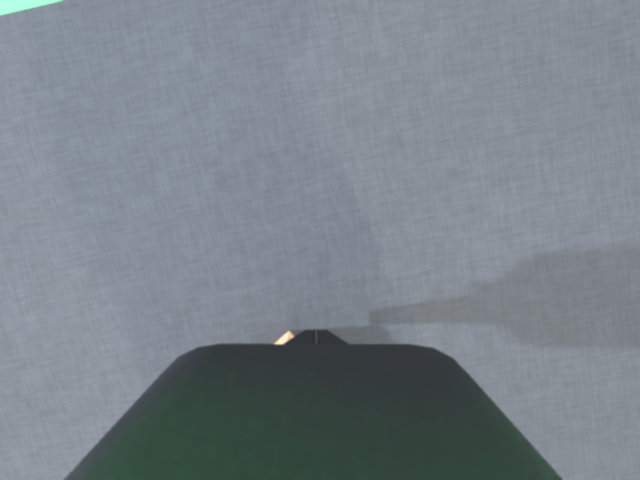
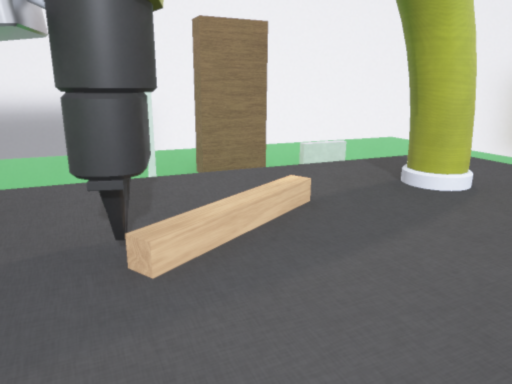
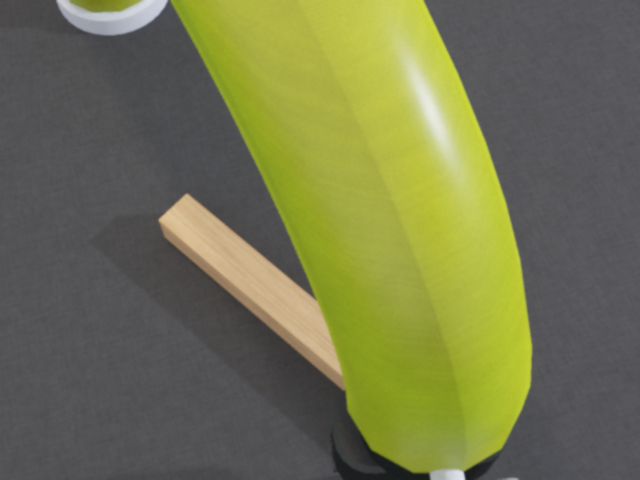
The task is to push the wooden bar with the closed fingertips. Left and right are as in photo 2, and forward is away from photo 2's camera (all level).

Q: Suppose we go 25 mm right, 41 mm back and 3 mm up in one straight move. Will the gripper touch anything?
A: Yes
